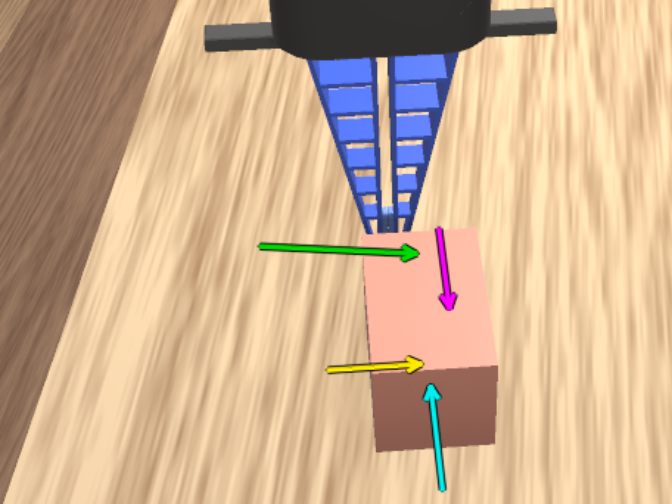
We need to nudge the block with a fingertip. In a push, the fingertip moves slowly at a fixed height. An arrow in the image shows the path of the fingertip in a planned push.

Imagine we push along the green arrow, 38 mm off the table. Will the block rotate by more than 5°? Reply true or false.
true
